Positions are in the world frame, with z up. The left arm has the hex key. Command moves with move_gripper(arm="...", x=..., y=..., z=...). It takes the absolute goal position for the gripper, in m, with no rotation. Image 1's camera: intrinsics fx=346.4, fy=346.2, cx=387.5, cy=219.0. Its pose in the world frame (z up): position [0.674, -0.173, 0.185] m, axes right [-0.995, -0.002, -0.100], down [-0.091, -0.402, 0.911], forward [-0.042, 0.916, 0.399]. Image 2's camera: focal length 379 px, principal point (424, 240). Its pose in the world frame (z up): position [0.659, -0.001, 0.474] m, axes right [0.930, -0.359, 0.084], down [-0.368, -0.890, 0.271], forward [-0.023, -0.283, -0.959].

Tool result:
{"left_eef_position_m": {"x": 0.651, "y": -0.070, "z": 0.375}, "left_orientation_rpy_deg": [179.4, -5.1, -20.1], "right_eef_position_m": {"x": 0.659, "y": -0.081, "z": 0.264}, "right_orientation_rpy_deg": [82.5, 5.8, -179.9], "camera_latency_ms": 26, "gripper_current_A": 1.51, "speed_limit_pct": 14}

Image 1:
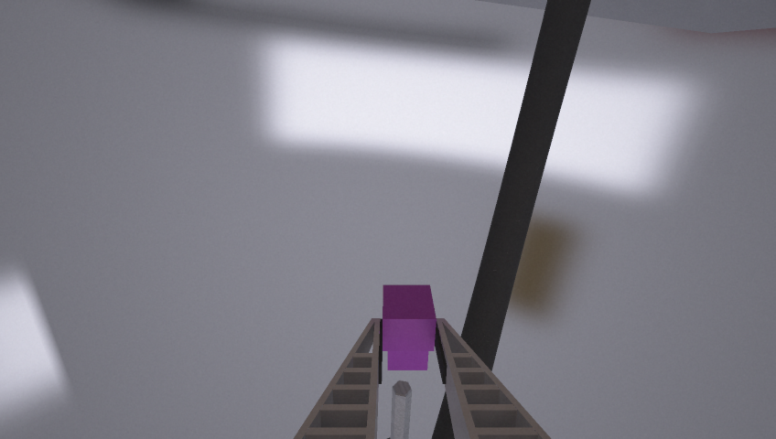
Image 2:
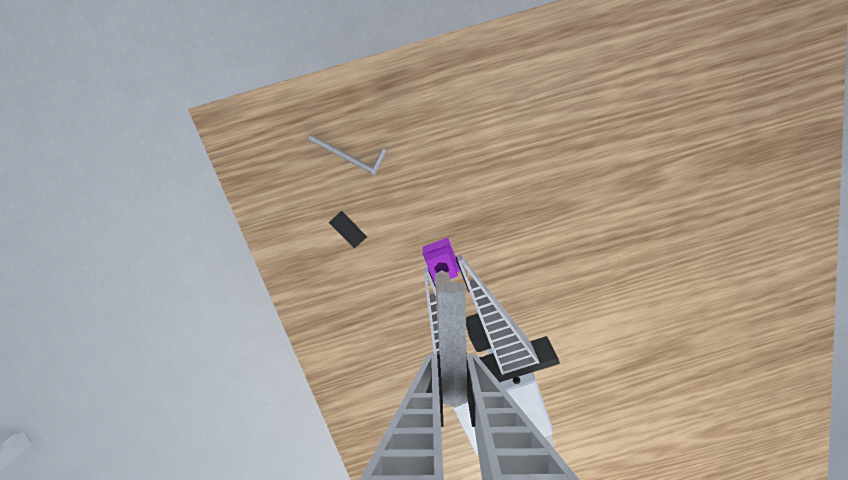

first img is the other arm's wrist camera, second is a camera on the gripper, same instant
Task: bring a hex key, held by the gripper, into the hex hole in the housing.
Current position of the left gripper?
{"x": 0.651, "y": -0.070, "z": 0.375}
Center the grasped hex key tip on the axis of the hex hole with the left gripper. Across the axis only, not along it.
move_gripper(arm="left", x=0.650, y=-0.074, z=0.375)
